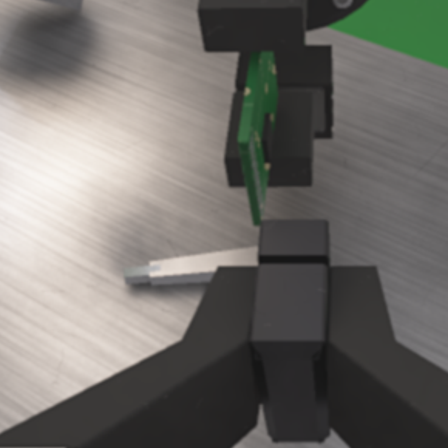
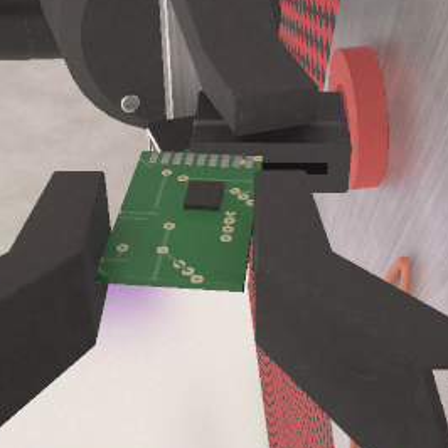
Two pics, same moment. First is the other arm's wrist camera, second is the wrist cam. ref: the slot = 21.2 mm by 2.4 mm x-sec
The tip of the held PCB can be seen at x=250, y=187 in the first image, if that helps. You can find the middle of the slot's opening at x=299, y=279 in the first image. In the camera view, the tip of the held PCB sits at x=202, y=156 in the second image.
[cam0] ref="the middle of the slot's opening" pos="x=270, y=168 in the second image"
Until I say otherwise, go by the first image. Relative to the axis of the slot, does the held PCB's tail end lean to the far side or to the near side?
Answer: Near side
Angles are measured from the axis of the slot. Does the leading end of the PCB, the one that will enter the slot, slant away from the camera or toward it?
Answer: away
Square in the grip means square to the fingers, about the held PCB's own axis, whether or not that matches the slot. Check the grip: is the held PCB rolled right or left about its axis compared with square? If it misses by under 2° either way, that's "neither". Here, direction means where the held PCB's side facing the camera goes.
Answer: neither
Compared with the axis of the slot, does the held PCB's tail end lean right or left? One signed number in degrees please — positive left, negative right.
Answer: -1
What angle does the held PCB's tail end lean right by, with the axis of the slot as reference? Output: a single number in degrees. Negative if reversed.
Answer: +1
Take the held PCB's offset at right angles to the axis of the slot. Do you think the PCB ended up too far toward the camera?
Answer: Yes
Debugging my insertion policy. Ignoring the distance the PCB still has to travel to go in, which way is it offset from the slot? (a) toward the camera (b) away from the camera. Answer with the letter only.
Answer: a
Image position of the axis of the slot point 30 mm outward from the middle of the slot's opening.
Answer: x=306, y=157
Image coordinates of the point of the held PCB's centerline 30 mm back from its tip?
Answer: x=267, y=63
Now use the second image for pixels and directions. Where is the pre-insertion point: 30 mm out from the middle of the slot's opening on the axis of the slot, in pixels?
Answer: x=271, y=266
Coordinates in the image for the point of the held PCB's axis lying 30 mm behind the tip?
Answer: x=173, y=268
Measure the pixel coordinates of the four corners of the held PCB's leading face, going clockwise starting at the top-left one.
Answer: x=142, y=150, x=262, y=155, x=262, y=163, x=143, y=158
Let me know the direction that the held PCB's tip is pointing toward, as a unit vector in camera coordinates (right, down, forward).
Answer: [0.11, -0.61, 0.79]
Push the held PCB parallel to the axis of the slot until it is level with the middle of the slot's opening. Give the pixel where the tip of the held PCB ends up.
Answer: x=205, y=130
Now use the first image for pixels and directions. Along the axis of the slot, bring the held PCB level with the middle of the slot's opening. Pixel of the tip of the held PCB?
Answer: x=245, y=232
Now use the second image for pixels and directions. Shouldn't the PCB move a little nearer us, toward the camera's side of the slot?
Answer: No
